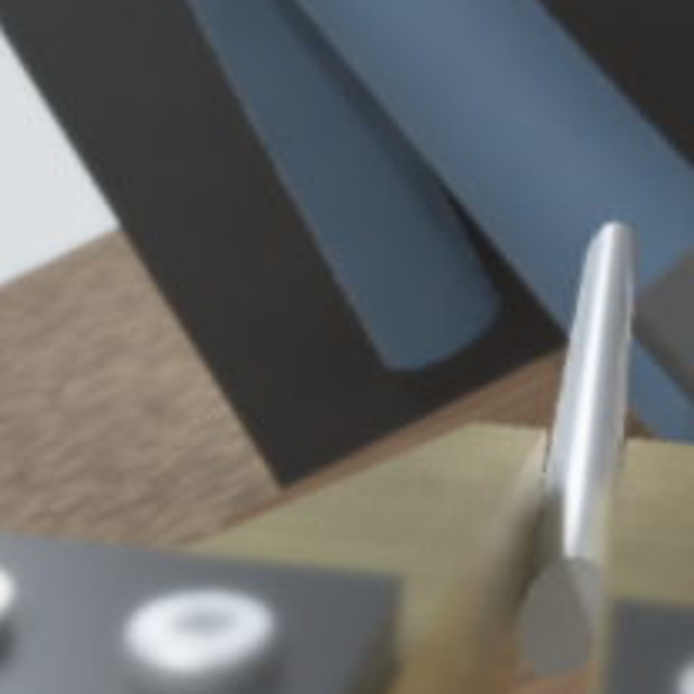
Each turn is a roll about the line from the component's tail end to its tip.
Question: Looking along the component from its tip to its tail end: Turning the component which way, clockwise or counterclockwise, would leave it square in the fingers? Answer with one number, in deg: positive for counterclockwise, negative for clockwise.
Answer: -14
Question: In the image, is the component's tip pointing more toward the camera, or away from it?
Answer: Away
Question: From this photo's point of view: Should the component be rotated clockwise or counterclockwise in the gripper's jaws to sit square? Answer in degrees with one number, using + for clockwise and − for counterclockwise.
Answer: -14
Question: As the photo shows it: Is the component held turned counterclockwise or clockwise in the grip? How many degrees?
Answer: Clockwise, 14°
